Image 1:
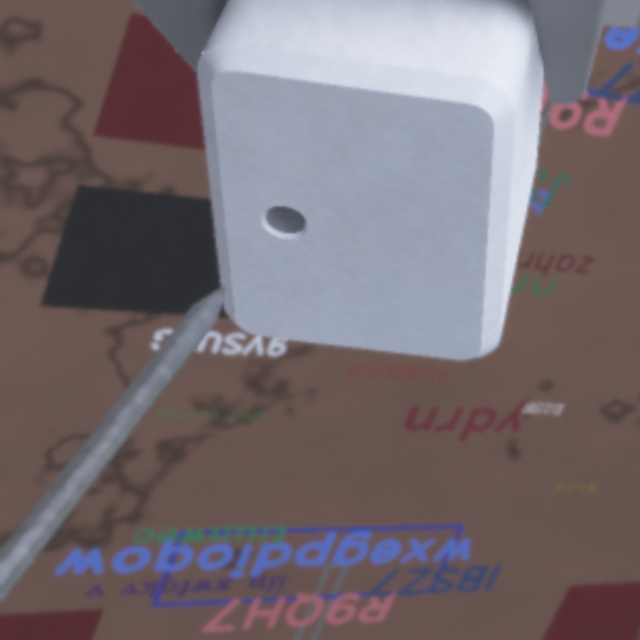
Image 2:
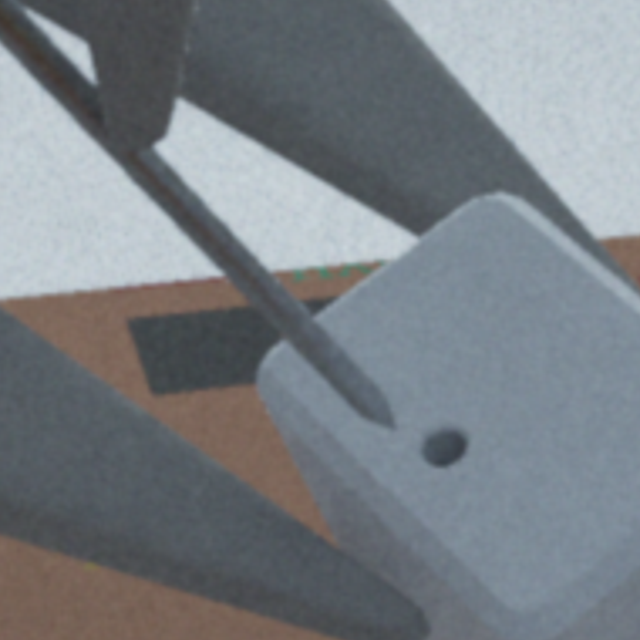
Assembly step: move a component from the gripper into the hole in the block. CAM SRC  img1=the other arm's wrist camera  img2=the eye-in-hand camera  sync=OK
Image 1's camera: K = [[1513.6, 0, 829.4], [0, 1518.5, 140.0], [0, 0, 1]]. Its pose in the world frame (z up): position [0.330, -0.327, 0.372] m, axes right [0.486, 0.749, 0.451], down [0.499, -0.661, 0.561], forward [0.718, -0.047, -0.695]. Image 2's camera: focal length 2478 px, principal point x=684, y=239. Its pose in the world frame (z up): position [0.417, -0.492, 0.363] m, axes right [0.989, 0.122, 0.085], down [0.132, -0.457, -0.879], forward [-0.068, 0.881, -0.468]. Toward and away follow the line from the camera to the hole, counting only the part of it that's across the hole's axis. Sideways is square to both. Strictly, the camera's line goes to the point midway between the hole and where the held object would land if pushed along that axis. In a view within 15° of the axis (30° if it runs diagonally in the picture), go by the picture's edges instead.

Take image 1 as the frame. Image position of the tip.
x=224, y=287
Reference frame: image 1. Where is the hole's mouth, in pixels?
x=284, y=222
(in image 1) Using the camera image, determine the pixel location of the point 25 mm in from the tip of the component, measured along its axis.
x=8, y=566
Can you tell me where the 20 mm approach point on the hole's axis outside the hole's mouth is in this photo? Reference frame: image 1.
x=201, y=445
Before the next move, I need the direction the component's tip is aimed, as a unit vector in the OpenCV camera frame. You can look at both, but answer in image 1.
[0.18, -0.56, 0.81]
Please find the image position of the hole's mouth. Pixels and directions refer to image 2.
x=443, y=446
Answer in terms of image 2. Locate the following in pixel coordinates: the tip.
x=395, y=428
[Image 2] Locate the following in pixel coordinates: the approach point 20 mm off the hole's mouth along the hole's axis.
x=353, y=240
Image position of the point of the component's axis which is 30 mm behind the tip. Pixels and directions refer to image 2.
x=116, y=136
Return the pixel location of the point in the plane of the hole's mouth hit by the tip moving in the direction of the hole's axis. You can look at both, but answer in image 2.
x=420, y=483
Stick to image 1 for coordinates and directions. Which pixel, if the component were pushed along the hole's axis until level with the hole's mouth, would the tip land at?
x=248, y=228
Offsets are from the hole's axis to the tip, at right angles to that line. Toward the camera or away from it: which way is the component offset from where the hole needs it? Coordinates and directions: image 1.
Away
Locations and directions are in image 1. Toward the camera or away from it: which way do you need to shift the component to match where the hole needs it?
Toward
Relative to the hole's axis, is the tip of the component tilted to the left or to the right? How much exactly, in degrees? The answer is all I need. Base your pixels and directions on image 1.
Right, 12 degrees
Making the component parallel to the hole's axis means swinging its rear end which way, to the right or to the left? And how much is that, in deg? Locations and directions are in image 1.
Right, 12 degrees
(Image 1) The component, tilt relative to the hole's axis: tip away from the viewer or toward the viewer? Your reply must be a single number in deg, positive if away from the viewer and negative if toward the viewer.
1
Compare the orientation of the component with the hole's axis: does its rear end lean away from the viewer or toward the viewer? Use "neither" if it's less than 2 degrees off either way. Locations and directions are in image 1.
neither
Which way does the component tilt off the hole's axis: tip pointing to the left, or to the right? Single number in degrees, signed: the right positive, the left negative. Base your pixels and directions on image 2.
12
